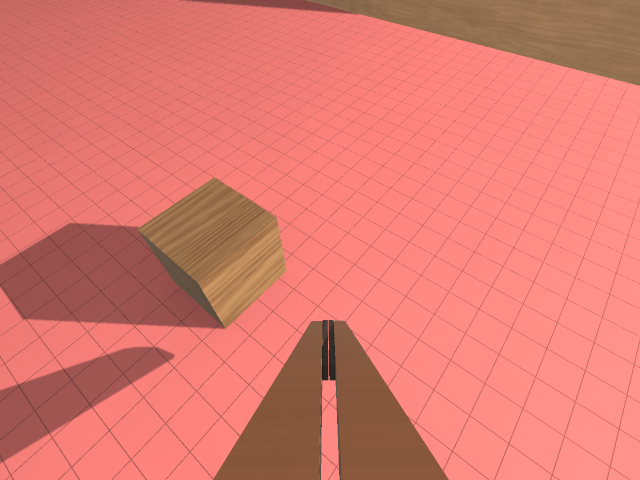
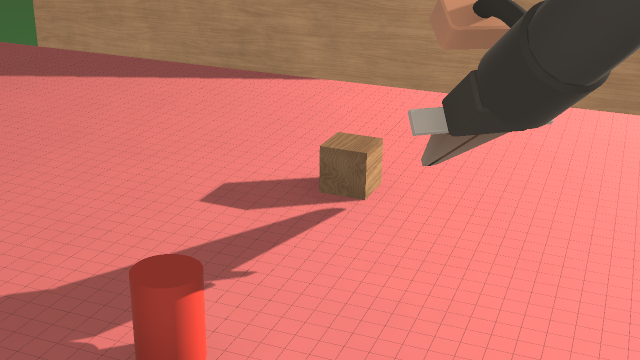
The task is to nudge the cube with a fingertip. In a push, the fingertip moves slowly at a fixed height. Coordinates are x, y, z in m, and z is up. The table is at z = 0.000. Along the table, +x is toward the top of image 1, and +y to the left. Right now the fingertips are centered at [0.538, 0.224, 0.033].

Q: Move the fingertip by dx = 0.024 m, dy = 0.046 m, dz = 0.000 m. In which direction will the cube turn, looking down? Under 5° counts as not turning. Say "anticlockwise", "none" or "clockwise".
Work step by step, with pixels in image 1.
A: The push goes from [328, 326] to [212, 269].
In image 1, it goes mostly left.
The center of mass is at [220, 252]. Projected to the push's height, it's at [212, 234].
The push's line passes below the center of mass.
Pushing left, below the center of mass, turns it clockwise.
Answer: clockwise
